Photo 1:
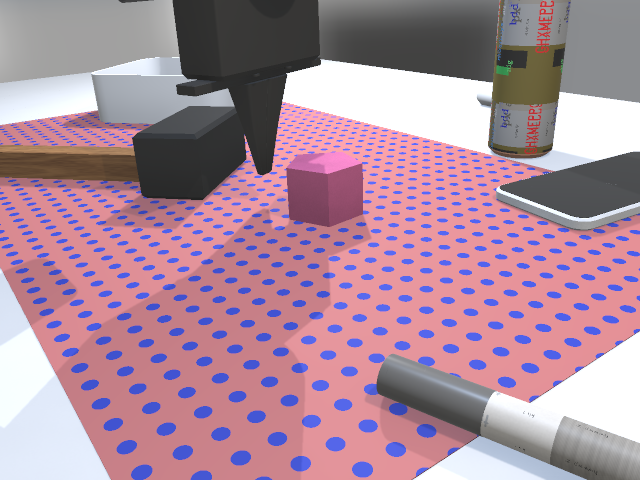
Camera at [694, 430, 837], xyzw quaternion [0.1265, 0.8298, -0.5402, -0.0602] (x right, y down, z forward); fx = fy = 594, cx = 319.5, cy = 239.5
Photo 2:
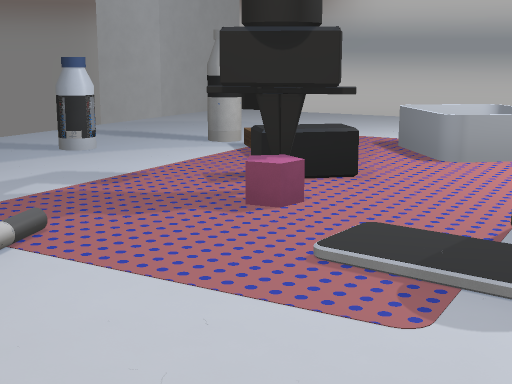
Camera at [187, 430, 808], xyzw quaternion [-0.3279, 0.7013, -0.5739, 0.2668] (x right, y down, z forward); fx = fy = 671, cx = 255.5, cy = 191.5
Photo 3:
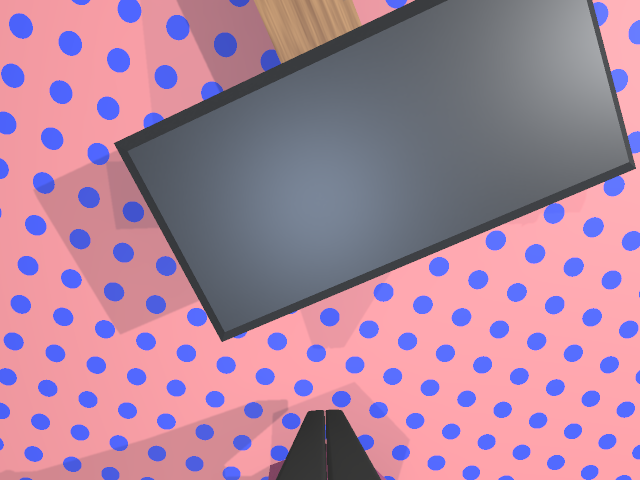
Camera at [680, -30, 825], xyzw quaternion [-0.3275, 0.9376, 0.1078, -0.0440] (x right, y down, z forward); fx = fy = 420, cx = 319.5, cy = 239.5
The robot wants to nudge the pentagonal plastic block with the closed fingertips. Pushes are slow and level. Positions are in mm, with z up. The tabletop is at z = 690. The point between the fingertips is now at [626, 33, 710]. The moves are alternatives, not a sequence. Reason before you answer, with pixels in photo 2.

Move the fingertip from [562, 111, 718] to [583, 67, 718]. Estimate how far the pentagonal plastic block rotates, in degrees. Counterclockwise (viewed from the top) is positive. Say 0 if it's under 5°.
Center of mass: [272, 179]
Path: [260, 178] to [284, 168]
Looking along the push, its line passes 11 mm right of the center of mass.
Pushing on the right turns it counterclockwise.
Answer: 27

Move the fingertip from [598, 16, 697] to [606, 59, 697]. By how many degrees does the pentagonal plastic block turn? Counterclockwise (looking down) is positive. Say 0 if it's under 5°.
Center of mass: [272, 179]
Path: [315, 184] to [272, 188]
Looking along the push, its line passes 15 mm right of the center of mass.
Pushing on the right turns it counterclockwise.
Answer: 28
